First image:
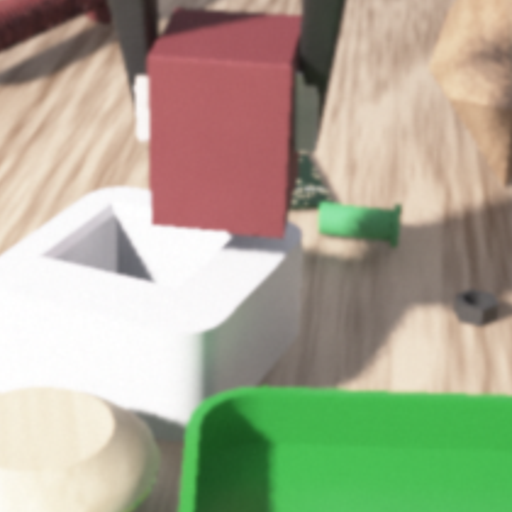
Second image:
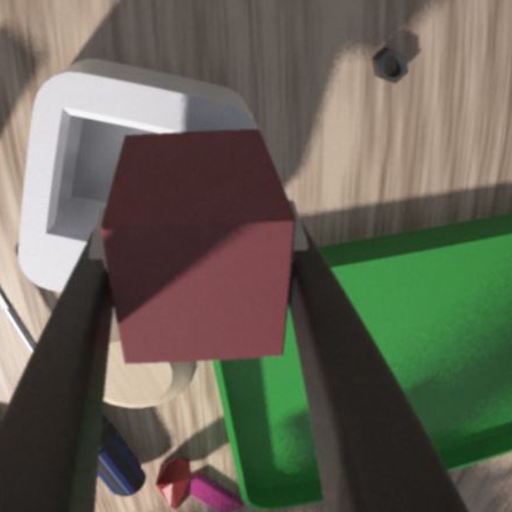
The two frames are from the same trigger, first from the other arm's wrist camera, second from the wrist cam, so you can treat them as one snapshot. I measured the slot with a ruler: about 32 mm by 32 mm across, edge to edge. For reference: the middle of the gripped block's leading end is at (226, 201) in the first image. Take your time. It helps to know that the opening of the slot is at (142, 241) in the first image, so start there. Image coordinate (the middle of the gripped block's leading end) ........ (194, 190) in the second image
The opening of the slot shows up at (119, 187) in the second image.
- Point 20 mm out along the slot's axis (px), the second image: (108, 219)
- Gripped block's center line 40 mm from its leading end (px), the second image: (201, 297)
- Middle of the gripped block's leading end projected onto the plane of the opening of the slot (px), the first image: (225, 244)

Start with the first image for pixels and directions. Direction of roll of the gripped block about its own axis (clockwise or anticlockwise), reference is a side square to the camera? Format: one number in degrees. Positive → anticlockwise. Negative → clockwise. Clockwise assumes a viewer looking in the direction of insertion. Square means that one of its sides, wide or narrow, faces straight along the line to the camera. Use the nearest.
-8.4
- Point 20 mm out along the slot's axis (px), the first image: (141, 163)
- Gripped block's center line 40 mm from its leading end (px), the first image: (229, 38)

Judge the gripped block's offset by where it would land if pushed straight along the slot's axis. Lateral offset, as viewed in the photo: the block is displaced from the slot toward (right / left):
Right

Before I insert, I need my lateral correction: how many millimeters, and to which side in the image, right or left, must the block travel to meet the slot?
19.7 mm, left

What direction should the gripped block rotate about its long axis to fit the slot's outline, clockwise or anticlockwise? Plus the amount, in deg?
Clockwise, 15.8°

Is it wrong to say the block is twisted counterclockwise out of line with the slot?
No
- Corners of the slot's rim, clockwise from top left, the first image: (49, 254), (116, 205), (231, 229), (171, 283)

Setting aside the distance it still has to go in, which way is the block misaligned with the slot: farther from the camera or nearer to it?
Nearer

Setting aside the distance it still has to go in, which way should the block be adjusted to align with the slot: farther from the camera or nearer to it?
Farther
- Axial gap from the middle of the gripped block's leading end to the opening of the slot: 10.9 mm
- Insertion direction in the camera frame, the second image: [-0.02, -0.46, 0.89]
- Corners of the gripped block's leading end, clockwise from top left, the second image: (127, 136), (256, 130), (254, 239), (138, 245)
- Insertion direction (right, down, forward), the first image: [0.01, 0.89, 0.45]
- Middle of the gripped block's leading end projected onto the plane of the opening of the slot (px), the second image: (194, 174)

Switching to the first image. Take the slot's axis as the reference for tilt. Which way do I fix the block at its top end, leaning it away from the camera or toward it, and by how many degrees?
Away from the camera, 5.0°

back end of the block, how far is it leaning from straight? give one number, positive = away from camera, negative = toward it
-5.0°
